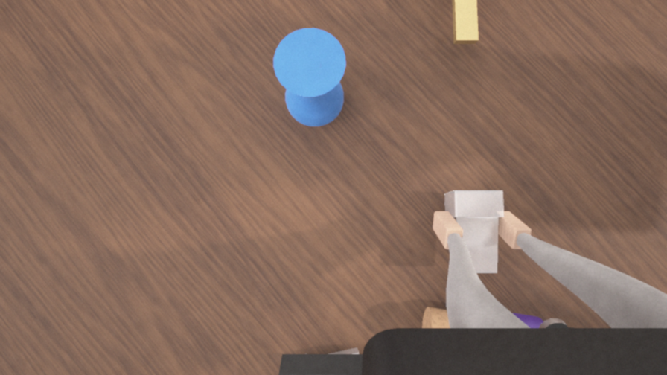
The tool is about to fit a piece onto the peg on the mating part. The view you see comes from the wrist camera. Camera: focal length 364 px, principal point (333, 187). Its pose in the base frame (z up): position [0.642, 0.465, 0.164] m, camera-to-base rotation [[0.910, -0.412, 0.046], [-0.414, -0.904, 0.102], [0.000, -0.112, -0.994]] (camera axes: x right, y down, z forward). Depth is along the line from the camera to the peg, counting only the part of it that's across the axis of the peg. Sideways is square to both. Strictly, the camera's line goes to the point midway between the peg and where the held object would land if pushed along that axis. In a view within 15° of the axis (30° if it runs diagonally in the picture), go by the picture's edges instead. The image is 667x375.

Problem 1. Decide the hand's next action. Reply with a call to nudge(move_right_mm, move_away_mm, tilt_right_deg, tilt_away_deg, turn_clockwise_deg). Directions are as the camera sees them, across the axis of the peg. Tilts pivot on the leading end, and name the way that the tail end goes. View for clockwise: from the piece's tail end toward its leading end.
nudge(0.0, 0.1, 0, 0, 0)
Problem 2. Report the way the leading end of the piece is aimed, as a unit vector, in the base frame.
[0.41, 0.91, 0.00]
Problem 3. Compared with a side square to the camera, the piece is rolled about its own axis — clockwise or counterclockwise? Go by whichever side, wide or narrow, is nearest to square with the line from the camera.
clockwise
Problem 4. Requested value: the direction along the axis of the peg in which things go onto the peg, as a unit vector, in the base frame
[0.41, 0.91, 0.00]
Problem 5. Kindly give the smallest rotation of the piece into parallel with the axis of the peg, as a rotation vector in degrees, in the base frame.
[0, 0, 0]
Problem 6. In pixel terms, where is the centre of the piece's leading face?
(472, 191)
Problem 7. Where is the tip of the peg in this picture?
(466, 42)
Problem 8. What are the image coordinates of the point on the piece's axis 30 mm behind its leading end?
(475, 266)
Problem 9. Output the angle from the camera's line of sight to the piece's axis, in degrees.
85°
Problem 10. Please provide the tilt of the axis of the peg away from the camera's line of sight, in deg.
63°
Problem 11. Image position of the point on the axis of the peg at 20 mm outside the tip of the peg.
(467, 87)
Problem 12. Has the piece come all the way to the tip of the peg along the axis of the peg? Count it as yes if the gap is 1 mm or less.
no
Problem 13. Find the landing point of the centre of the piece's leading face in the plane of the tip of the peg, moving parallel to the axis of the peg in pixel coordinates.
(466, 41)
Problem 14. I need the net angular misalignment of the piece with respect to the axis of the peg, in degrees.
0°
